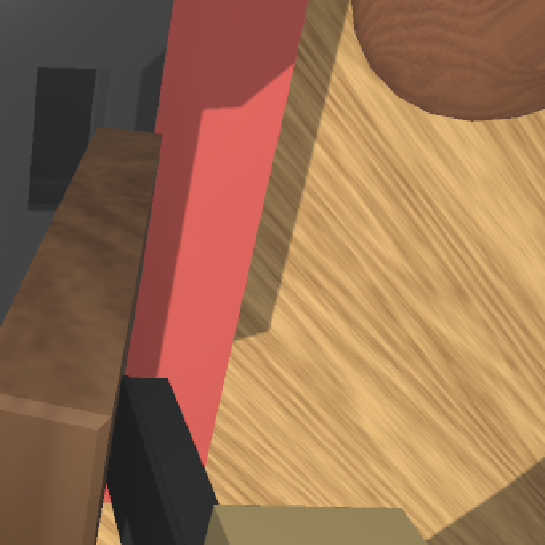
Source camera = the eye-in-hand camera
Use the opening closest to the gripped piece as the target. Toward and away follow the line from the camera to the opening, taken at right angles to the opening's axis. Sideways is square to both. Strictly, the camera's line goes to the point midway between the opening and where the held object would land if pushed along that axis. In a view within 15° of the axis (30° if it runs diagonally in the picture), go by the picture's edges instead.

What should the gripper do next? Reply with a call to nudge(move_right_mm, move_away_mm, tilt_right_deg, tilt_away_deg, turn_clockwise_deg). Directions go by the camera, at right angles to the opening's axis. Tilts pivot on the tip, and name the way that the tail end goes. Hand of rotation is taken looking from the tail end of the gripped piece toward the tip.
nudge(-4.3, -7.7, 14, 8, 0)
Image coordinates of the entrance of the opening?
[69, 143]
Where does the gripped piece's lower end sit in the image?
[121, 199]
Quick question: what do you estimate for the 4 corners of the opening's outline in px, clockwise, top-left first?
[37, 67], [114, 69], [98, 212], [27, 210]
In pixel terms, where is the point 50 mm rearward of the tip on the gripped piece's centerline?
[81, 337]
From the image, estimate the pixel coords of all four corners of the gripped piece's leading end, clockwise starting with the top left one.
[102, 130], [157, 136], [138, 263], [88, 255]
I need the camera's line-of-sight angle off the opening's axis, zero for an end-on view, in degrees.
19°
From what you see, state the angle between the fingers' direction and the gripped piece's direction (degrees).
17°
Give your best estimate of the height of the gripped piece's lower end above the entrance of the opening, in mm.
19 mm
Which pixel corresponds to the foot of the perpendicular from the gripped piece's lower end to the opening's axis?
[82, 174]
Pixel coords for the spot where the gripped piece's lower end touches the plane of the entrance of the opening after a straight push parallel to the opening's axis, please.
[103, 165]
